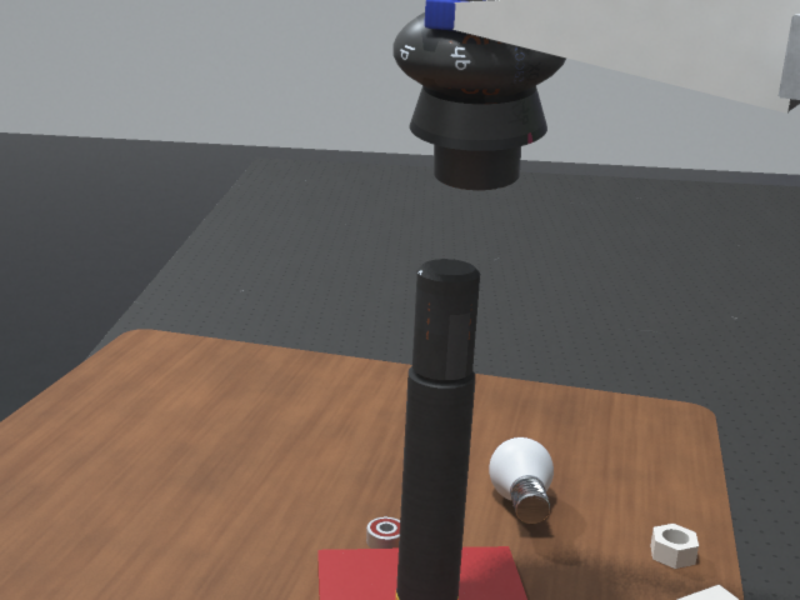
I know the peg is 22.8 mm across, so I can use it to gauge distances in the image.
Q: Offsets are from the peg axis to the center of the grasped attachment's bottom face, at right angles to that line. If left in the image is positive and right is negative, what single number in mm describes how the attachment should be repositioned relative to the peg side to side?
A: +7.5 mm
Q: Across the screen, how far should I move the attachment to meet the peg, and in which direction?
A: 7.5 mm to the left
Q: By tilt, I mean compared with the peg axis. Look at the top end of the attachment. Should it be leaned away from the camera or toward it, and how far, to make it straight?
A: Away from the camera, 10 degrees
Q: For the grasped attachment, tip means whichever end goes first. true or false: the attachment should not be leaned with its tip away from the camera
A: true
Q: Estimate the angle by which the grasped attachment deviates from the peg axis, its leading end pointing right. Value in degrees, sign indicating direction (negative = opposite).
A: +2
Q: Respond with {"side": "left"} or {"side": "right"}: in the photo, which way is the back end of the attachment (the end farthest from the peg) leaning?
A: {"side": "left"}
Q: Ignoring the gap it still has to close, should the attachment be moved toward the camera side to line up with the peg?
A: Yes
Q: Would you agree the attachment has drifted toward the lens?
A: No
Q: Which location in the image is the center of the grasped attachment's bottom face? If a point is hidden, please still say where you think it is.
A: (476, 173)
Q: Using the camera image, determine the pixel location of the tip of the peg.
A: (449, 266)
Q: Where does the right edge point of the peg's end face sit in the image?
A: (475, 268)
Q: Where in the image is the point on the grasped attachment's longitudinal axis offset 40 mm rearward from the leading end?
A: (480, 60)
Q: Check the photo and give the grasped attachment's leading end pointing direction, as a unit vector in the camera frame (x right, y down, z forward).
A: [0.01, 0.87, 0.49]
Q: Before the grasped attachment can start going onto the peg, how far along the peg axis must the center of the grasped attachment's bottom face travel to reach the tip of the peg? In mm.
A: 33.6 mm
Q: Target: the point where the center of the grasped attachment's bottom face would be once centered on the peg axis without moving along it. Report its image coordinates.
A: (455, 174)
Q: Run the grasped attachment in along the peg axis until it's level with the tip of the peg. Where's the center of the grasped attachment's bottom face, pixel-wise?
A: (469, 265)
